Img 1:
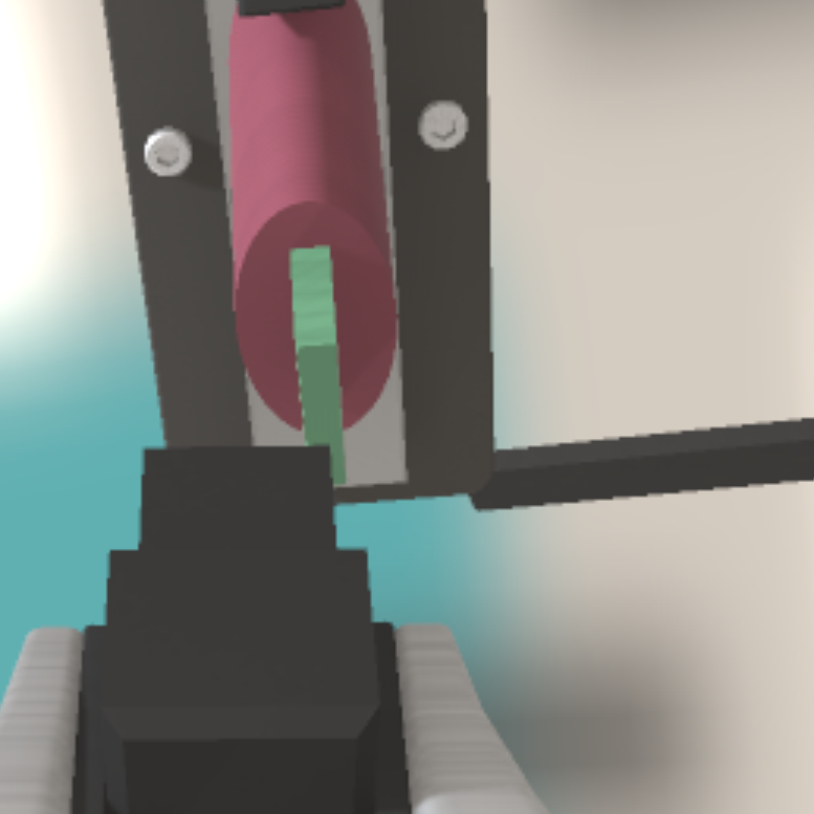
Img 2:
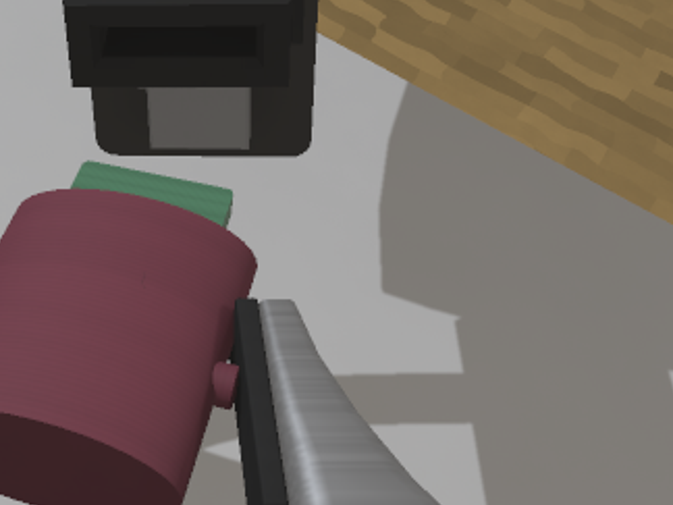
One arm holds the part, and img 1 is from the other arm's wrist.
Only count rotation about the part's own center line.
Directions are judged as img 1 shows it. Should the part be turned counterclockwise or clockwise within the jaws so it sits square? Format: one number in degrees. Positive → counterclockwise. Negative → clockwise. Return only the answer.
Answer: 0
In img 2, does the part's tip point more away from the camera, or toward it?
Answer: away
